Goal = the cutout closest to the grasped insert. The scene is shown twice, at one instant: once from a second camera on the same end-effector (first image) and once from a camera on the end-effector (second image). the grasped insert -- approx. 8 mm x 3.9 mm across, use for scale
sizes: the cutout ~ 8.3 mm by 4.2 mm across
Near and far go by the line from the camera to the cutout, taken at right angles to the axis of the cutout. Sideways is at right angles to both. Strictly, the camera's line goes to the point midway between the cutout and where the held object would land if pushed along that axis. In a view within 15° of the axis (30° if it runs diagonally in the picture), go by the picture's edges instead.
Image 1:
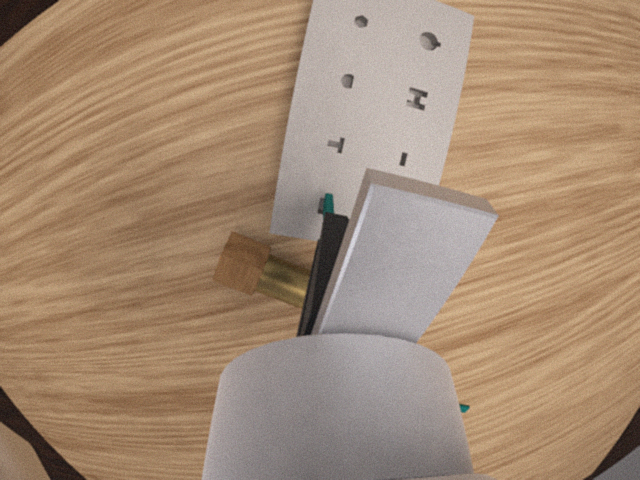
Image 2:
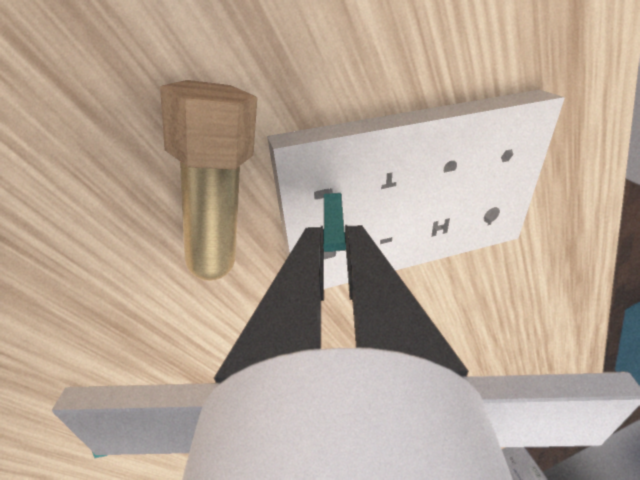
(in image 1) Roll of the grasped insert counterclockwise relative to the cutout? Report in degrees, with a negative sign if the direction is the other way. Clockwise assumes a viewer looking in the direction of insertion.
2
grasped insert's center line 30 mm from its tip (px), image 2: x=334, y=237

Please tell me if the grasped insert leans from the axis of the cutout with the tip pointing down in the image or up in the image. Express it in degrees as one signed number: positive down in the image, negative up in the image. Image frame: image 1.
-16

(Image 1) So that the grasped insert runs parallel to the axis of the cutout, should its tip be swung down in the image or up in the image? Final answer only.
down
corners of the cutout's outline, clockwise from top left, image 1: x=320, y=197, x=328, y=199, x=325, y=214, x=317, y=213
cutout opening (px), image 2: x=323, y=194
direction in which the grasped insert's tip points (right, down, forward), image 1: [0.00, -0.61, 0.79]
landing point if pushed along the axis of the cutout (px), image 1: x=327, y=199
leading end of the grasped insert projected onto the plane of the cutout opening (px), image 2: x=331, y=195

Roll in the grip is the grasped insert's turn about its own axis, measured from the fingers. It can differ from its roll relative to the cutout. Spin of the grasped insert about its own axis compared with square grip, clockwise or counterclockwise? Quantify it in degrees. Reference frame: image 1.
counterclockwise, 2°

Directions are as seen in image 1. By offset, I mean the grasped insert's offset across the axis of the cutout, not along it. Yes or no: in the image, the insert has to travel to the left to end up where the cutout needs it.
Yes
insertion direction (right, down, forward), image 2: [-0.29, -0.56, 0.77]
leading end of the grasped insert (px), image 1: x=327, y=200
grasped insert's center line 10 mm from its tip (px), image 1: x=328, y=211
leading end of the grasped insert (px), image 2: x=332, y=197
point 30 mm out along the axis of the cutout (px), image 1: x=327, y=225
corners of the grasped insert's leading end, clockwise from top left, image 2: x=323, y=193, x=341, y=192, x=342, y=200, x=324, y=201

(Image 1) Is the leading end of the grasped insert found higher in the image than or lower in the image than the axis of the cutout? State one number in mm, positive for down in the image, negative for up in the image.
-3

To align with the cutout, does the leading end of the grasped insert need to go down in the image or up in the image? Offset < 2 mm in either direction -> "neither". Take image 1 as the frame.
down
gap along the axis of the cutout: 1 mm
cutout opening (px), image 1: x=322, y=206
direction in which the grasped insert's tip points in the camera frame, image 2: [0.00, -0.61, 0.79]
